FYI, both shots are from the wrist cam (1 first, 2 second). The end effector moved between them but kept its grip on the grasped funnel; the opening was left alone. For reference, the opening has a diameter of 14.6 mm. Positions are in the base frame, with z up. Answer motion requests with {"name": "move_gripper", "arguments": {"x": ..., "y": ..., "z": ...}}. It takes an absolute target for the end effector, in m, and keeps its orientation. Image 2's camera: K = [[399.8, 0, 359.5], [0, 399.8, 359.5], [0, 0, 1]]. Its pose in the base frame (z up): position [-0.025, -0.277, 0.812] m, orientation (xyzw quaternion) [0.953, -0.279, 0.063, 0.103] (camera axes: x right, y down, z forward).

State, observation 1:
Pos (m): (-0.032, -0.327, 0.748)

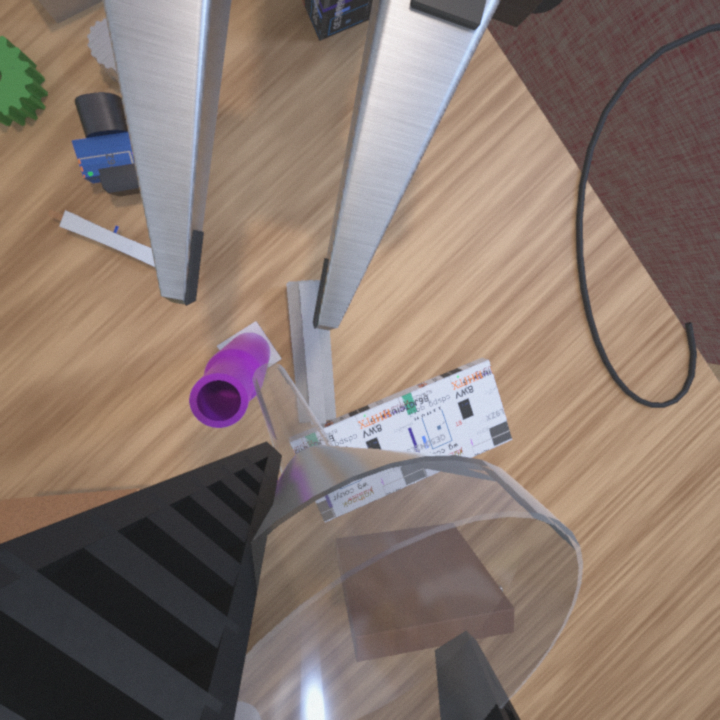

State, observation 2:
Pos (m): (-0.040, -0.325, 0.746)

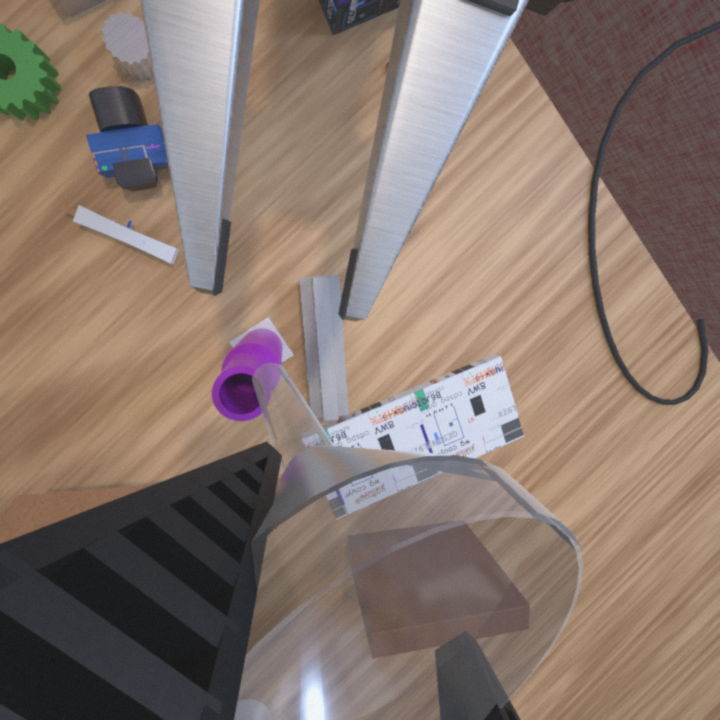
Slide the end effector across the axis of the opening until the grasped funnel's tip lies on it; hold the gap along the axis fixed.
{"name": "move_gripper", "arguments": {"x": -0.053, "y": -0.326, "z": 0.746}}

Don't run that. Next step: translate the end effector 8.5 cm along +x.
{"name": "move_gripper", "arguments": {"x": 0.045, "y": -0.325, "z": 0.746}}

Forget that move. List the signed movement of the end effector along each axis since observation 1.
(-0.008, 0.002, -0.002)
